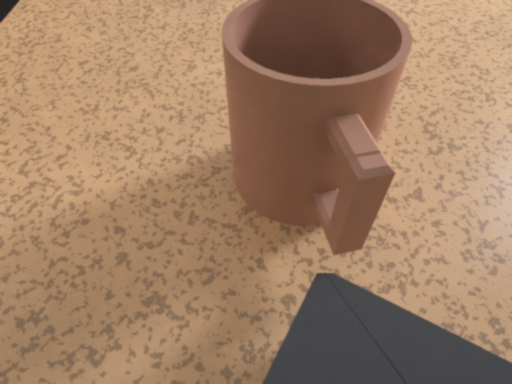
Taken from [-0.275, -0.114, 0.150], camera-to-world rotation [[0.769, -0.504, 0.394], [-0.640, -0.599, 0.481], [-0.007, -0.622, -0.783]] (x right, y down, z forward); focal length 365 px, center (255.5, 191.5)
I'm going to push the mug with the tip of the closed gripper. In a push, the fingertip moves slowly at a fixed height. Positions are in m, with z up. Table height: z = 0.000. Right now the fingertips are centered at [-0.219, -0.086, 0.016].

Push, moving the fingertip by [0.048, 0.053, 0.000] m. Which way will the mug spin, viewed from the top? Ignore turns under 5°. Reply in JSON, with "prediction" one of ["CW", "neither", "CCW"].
{"prediction": "CCW"}

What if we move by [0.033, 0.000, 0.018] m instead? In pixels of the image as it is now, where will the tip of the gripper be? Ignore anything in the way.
[390, 220]

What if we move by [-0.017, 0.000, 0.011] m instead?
[294, 310]

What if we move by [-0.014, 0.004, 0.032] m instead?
[297, 270]
